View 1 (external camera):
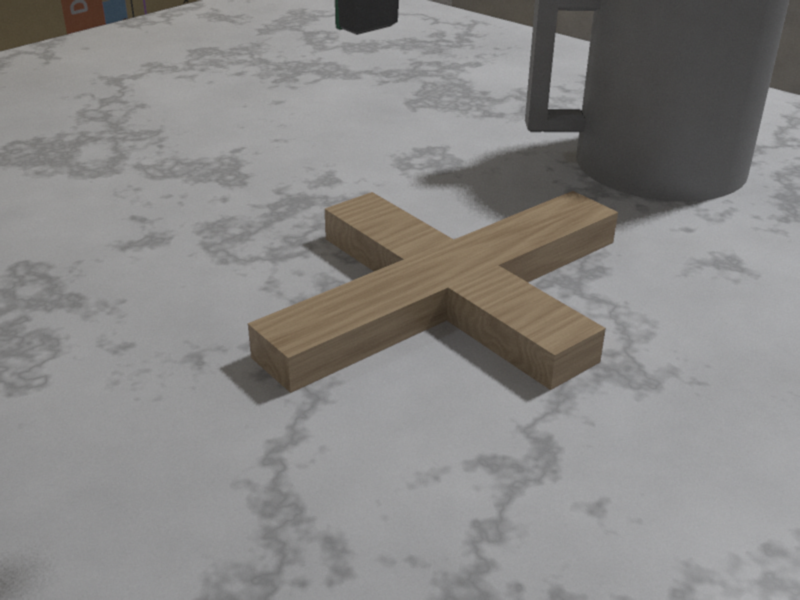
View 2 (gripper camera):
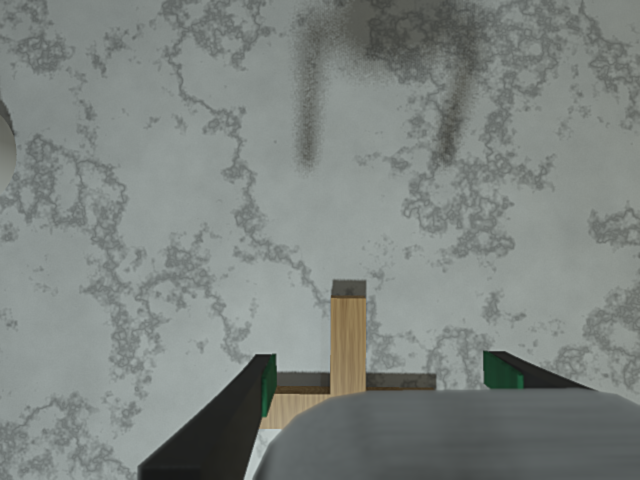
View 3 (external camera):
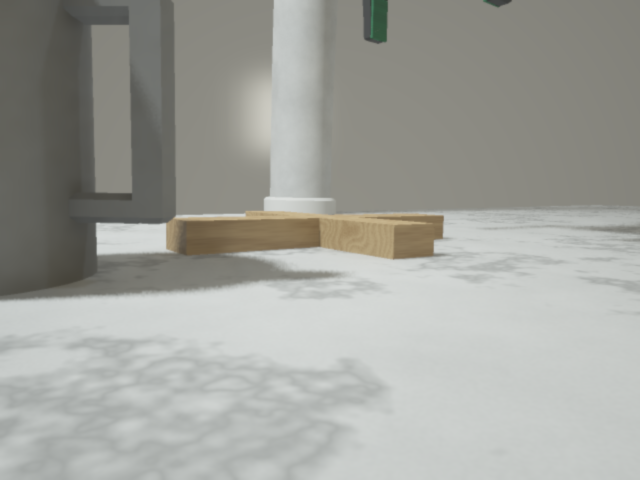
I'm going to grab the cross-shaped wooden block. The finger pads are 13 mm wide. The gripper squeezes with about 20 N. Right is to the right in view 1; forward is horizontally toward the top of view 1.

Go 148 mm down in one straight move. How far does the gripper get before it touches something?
About 130 mm
